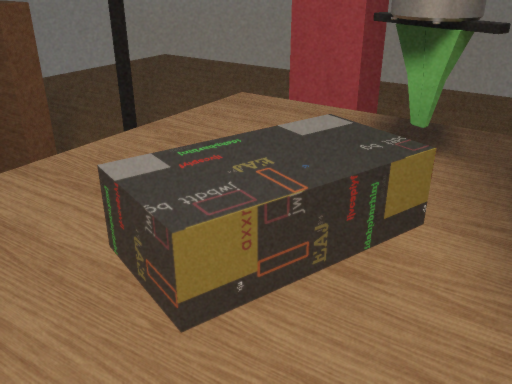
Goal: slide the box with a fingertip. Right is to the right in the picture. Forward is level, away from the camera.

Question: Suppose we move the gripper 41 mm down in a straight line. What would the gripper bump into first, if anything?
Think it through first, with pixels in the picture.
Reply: Path of the gripper's tip: [419, 125] to [411, 176]
Height above the table: 48 mm to 6 mm
Nothing is in the way.
Answer: Nothing
